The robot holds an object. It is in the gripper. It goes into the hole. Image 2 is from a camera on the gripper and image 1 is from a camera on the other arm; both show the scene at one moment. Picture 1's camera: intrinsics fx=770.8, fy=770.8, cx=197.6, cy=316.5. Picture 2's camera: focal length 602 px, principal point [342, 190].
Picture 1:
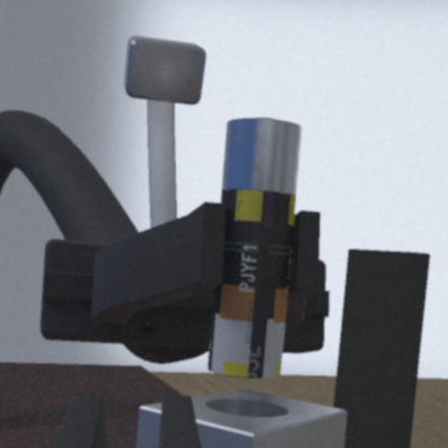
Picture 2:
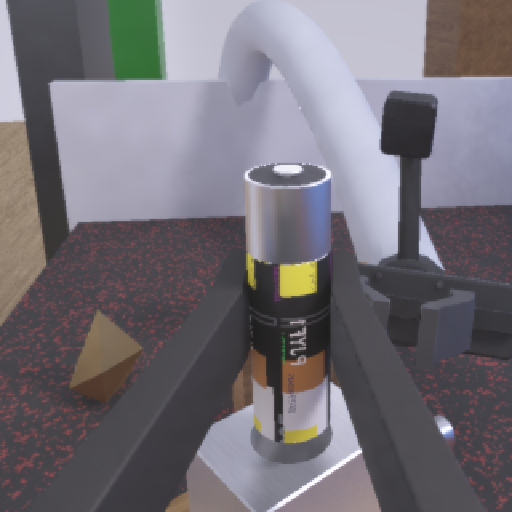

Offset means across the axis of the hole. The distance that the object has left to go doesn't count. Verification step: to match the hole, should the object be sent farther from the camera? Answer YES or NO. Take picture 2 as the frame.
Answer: YES
